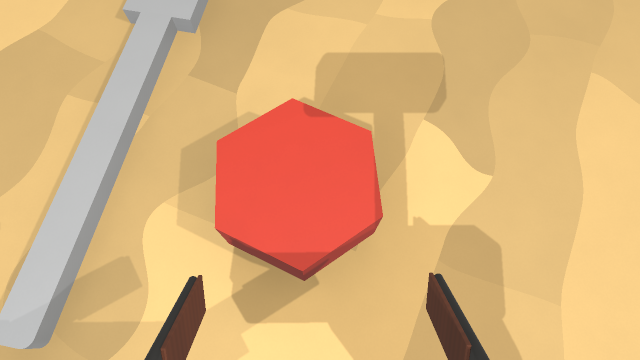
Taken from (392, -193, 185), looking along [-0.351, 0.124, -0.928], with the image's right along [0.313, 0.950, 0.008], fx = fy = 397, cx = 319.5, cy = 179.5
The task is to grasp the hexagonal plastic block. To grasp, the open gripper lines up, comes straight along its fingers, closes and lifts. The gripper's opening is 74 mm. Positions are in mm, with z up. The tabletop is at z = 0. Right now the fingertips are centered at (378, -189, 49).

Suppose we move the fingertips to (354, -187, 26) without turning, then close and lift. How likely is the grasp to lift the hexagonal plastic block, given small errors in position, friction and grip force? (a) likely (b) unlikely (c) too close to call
b
